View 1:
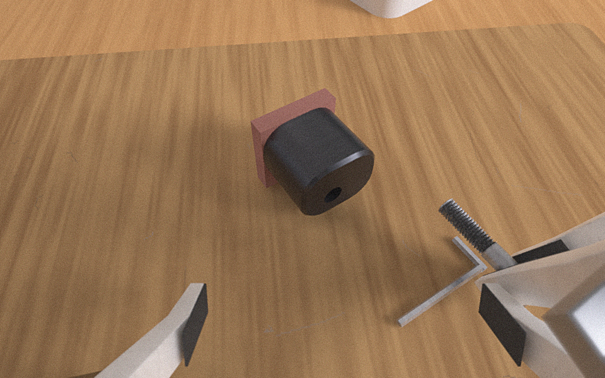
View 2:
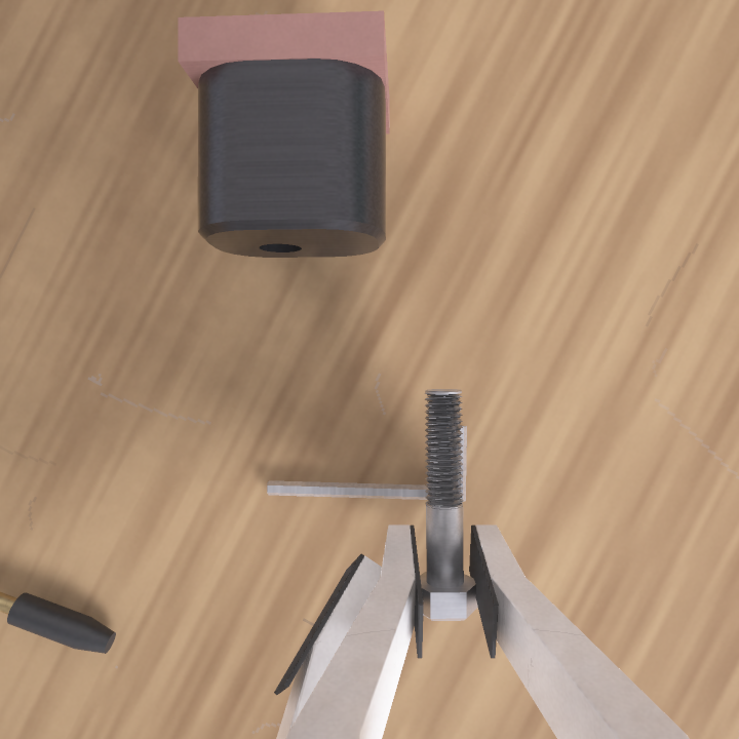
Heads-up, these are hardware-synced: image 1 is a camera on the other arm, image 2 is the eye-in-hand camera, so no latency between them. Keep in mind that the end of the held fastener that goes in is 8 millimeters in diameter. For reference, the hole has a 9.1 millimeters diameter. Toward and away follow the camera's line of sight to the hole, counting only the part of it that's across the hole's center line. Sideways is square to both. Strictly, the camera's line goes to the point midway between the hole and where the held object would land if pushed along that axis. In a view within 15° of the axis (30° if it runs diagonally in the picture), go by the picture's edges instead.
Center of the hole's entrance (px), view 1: (332, 195)
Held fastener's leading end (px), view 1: (445, 204)
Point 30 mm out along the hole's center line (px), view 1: (378, 247)
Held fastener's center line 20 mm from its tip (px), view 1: (481, 241)
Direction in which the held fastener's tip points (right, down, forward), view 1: [-0.56, -0.70, 0.45]
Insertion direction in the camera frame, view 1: [-0.55, -0.67, 0.50]
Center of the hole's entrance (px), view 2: (280, 248)
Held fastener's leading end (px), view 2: (443, 390)
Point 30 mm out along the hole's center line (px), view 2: (280, 388)
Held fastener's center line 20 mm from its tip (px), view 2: (444, 485)
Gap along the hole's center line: 30.3 mm
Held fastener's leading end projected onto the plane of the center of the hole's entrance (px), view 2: (442, 243)
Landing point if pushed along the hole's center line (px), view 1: (395, 157)
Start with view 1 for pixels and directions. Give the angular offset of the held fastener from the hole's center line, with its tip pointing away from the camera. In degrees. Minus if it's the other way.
-3
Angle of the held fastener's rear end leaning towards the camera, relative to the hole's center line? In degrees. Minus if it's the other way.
-3
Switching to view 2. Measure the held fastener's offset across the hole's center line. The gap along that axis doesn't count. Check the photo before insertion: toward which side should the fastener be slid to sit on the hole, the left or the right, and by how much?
The left, 34.2 mm
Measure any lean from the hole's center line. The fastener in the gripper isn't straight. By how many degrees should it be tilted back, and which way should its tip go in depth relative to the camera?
3°, tip away from the camera
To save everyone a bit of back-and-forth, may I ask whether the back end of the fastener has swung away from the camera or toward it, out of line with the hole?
Away
